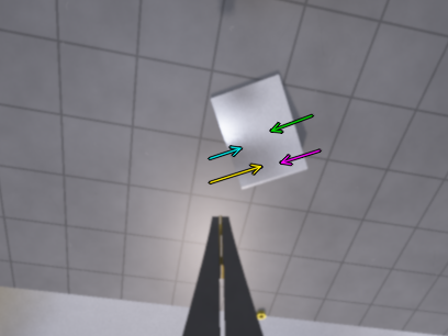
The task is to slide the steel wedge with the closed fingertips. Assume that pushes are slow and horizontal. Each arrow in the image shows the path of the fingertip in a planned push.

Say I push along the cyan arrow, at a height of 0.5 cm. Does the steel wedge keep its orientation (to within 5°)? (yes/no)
yes
